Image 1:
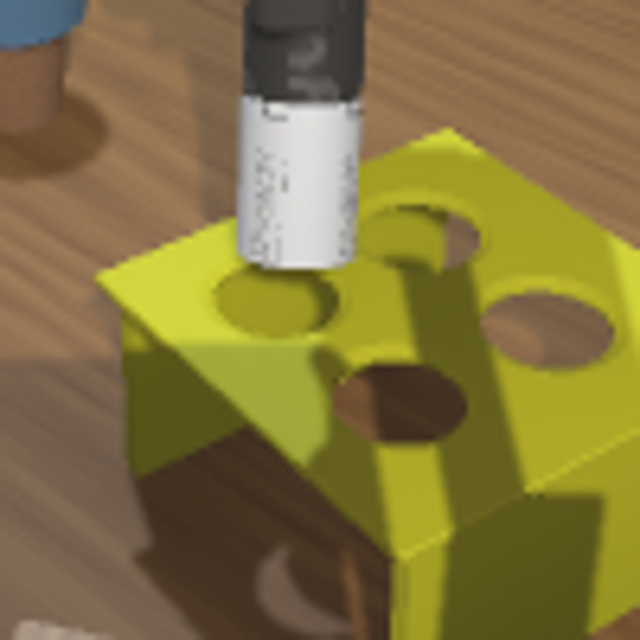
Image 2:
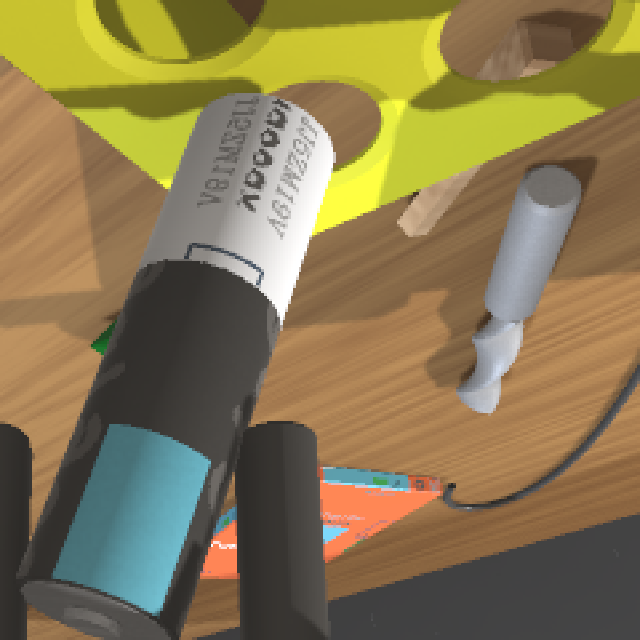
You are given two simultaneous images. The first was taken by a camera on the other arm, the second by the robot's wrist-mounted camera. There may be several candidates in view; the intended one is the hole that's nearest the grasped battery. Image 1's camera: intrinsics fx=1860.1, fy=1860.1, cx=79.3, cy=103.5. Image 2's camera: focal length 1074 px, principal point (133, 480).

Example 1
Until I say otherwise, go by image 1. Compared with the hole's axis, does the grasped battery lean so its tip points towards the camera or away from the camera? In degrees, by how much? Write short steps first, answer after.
If it were straight, the grasped battery would be seen about 54° from end-on
It's seen about 74° from end-on
Its tail end leans 74 - 54 = 20° away from the camera, so its tip points towards the camera
=> towards, 20°

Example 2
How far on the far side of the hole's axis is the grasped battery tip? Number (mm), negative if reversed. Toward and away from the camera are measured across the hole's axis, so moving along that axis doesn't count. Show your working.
Image 1: tip at (295, 254), hole at (276, 294)
Image 2: tip at (264, 145), hole at (307, 138)
Let g be the gap along the axis, d the offset away from image 1's camera, and s the offset to the right in image 1
s ≈ 2.7 mm
In image 1 it looks 6.3 mm out along the axis: 0.79 g + 0.61 d = 6.3
In image 2 it looks -5.5 mm across the axis (right is positive): -0.97 d + 0.23 s = -5.5
Solving: g = 3.1 mm, d = 6.3 mm
=> 6.3

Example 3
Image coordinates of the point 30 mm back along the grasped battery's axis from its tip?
(303, 63)

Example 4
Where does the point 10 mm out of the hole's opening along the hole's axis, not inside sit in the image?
(277, 241)

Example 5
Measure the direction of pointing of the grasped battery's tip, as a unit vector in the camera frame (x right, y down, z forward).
[-0.02, 0.98, 0.20]

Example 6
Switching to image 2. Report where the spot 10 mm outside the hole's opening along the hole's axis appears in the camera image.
(315, 202)

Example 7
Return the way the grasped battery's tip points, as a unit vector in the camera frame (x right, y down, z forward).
[0.32, -0.87, 0.37]

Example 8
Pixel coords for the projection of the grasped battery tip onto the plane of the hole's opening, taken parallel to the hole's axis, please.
(262, 125)

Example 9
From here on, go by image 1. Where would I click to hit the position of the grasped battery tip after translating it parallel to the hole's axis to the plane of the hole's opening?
(294, 269)

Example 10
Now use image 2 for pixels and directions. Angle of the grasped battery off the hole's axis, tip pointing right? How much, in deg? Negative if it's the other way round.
20

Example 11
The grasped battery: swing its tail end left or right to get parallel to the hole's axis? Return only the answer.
right
